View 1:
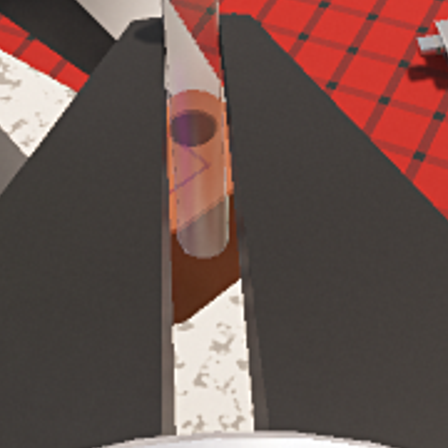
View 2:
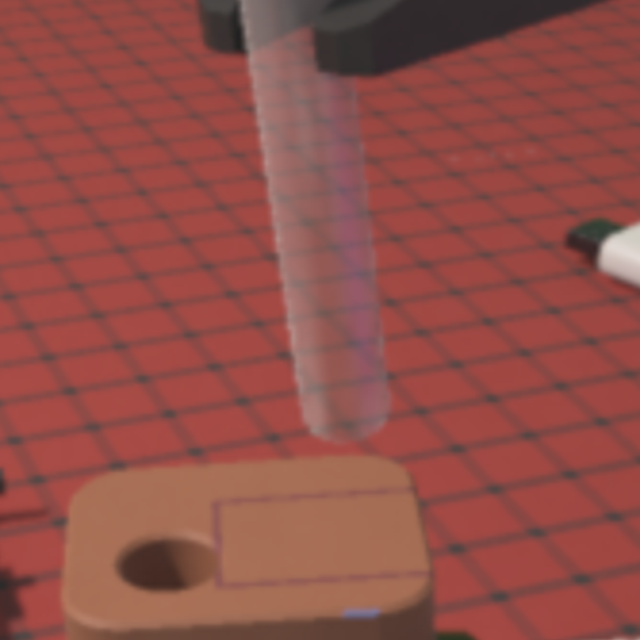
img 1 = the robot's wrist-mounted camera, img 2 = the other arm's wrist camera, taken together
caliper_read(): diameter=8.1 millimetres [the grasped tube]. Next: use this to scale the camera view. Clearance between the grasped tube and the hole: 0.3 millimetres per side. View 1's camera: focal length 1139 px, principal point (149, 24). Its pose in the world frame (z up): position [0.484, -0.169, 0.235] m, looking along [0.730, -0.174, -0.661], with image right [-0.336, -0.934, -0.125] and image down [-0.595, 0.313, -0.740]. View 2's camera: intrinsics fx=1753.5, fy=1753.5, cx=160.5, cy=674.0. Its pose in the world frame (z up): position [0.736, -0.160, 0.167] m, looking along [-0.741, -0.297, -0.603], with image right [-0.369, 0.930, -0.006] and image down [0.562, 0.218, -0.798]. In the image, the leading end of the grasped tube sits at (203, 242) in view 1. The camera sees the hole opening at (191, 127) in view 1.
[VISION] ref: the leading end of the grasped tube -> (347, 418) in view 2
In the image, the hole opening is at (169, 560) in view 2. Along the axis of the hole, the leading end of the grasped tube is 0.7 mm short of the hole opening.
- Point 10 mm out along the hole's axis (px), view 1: (188, 86)
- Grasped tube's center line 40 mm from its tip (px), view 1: (191, 27)
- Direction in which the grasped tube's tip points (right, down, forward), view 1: [0.07, 0.86, 0.50]
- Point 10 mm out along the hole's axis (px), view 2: (160, 458)
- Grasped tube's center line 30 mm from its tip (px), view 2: (309, 123)
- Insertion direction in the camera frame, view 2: [0.08, 0.80, 0.60]
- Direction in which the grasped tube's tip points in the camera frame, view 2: [0.18, 0.71, 0.68]
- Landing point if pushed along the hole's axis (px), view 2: (347, 425)
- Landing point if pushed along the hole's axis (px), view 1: (204, 245)

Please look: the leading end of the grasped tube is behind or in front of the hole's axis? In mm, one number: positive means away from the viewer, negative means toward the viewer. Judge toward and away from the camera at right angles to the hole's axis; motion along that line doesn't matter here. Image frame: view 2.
21.6

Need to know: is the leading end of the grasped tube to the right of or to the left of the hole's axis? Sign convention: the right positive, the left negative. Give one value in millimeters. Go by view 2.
16.5

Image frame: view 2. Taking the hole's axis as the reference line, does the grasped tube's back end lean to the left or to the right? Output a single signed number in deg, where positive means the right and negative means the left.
-6

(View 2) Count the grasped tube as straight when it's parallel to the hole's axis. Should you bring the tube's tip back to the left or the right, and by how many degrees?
The left, 6°

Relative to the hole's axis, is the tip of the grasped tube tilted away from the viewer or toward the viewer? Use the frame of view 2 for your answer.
Away

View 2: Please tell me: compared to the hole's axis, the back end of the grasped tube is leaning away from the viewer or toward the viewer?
Toward

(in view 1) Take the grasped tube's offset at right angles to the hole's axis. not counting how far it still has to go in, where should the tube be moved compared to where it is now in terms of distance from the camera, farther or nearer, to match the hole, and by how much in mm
farther, 27.2 mm
